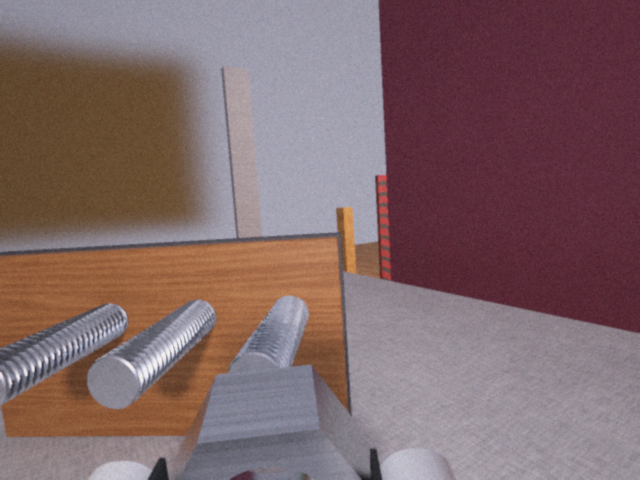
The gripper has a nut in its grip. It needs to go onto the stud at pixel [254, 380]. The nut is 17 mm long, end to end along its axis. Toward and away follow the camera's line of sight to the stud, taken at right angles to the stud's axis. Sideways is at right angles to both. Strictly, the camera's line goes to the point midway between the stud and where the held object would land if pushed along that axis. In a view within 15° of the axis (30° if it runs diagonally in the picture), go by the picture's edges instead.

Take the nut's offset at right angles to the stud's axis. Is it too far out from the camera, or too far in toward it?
Too far in toward the camera, 15.6 mm.
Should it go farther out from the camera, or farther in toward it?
Farther out from the camera, 15.6 mm.
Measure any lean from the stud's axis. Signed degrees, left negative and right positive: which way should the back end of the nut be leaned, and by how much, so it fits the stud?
-13.2°
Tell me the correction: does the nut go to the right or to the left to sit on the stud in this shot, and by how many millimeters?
To the left, 9.5 millimeters
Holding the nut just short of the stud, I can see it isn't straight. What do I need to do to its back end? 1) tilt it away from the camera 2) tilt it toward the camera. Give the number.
2
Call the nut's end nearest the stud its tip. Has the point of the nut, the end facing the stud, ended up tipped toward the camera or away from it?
Toward the camera
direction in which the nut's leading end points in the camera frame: [-0.10, -0.26, 0.96]
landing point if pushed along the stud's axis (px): (299, 352)
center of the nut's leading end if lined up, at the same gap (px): (204, 476)
